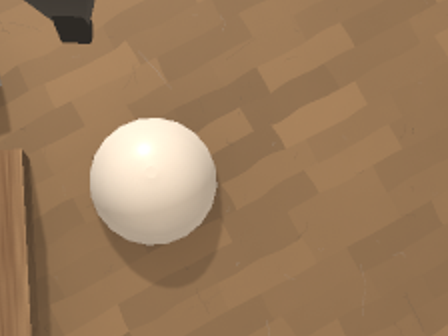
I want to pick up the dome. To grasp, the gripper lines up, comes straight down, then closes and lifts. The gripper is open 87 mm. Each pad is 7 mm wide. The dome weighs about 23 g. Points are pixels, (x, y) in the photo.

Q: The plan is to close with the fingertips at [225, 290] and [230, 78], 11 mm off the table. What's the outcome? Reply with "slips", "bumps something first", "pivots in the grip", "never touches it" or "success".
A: never touches it
